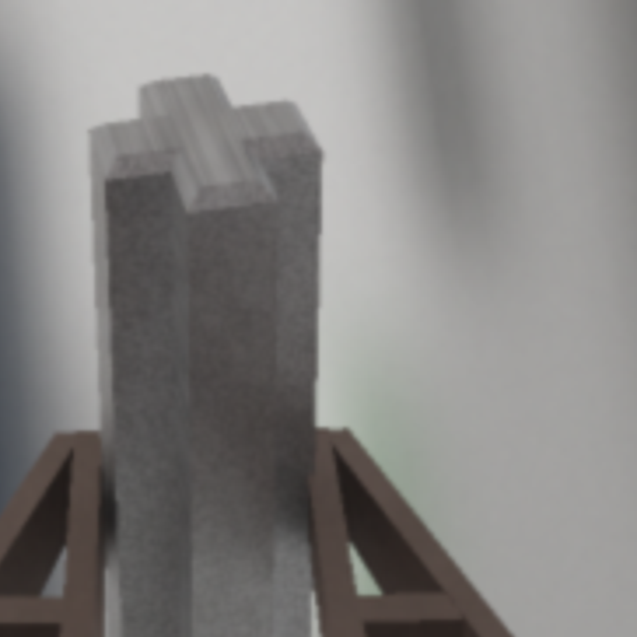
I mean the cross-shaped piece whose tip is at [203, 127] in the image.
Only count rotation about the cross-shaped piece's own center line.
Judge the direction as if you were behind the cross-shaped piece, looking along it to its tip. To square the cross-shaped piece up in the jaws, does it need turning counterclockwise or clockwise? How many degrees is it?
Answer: Counterclockwise, 12°
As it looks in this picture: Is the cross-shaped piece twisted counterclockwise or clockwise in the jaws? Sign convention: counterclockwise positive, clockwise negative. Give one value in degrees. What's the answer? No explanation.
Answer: 12
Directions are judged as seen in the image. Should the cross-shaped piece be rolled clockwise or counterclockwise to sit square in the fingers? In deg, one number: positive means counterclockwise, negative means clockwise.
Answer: -12
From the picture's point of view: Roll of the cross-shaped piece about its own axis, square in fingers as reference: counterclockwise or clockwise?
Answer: Counterclockwise
